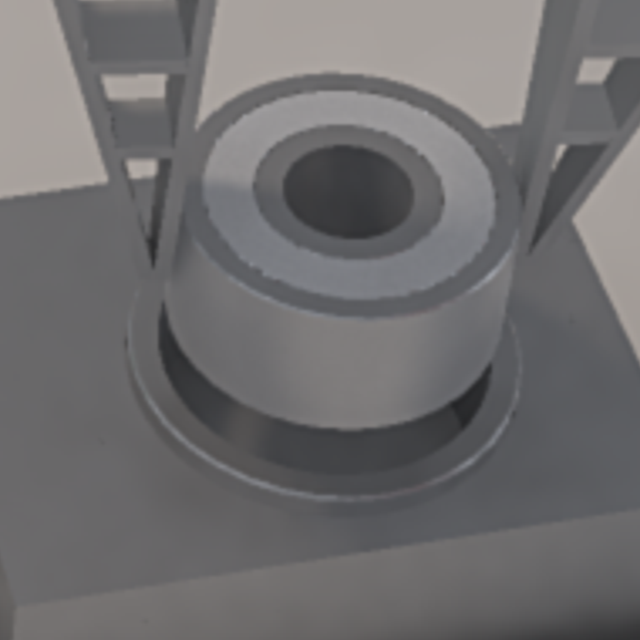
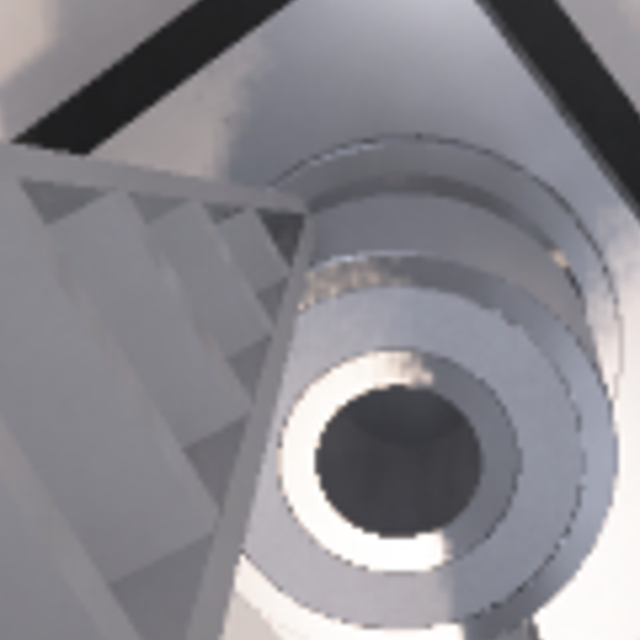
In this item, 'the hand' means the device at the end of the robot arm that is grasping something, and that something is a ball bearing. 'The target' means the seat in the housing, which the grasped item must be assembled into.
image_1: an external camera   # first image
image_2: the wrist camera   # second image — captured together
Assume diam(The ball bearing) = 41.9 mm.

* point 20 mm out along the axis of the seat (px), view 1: [344, 240]
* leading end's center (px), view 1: [332, 301]
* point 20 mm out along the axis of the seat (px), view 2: [402, 420]
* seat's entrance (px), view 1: [324, 344]
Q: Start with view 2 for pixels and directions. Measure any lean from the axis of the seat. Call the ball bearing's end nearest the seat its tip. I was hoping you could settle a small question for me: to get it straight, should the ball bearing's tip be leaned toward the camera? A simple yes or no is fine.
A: No
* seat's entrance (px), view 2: [408, 351]
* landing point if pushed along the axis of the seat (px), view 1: [324, 345]
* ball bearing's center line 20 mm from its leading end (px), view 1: [348, 191]
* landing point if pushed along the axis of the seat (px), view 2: [409, 351]
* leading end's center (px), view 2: [407, 378]
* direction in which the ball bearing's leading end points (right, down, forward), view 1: [0.04, 0.69, 0.73]
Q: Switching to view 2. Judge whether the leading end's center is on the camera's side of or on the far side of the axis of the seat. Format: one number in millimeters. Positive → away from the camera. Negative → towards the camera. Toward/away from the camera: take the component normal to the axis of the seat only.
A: 0.0
